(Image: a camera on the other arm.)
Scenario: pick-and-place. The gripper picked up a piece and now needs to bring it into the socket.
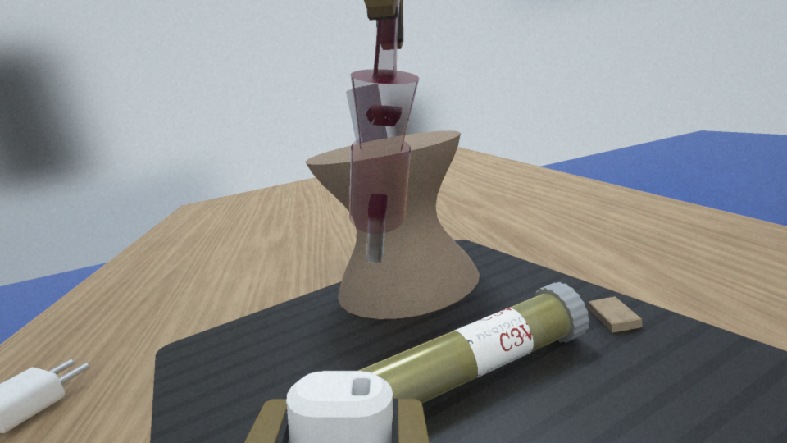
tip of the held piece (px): (375, 255)
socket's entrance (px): (360, 385)
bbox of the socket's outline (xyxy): [351, 377, 370, 395]
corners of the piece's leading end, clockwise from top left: (368, 248), (384, 249), (381, 263), (365, 262)
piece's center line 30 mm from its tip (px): (384, 96)
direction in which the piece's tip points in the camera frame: [-0.07, 0.89, 0.45]
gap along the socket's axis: 29 mm
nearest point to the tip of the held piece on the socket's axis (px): (357, 255)
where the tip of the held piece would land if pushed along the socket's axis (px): (376, 386)
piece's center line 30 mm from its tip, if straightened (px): (373, 92)
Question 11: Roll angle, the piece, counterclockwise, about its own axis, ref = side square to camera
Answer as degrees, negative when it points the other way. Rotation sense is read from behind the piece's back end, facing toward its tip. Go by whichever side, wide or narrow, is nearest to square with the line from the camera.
-5
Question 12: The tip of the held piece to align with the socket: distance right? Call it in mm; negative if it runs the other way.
-3
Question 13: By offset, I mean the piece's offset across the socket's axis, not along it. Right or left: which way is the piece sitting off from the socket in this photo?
right
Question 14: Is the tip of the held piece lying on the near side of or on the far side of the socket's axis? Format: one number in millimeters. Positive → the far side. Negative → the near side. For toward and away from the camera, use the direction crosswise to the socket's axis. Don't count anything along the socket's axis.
-1
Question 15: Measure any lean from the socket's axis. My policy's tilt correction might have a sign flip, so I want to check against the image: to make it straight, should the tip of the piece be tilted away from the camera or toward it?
The tip should be tilted toward the camera.
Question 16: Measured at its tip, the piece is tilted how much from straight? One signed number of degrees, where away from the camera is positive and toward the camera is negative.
+11°
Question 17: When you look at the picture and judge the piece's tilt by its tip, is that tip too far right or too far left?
The tip is too far left.
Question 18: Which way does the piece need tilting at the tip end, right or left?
Right
